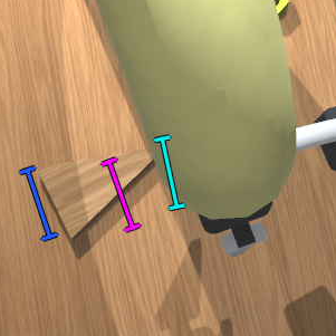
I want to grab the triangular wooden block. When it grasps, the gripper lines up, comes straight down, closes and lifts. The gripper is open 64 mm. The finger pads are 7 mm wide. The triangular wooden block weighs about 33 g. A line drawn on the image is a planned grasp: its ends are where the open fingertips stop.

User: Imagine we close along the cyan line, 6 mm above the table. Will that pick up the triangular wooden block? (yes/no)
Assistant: yes
